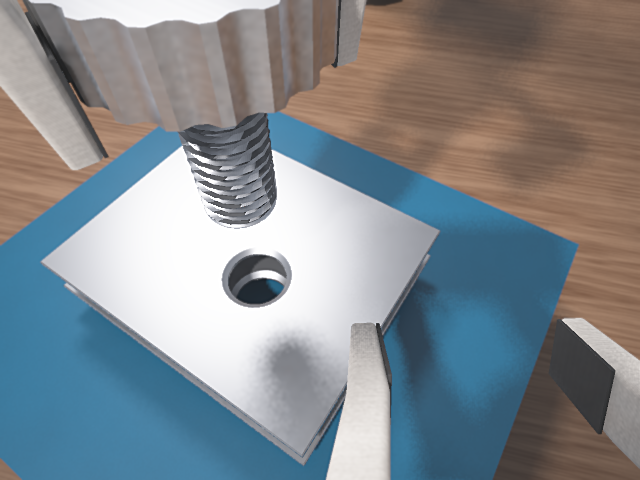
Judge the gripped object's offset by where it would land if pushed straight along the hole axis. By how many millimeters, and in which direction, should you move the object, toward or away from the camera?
0.9 mm away from the camera

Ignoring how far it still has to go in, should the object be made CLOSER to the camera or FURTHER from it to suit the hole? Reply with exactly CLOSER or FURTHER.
FURTHER

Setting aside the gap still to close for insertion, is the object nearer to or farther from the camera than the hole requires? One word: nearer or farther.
nearer
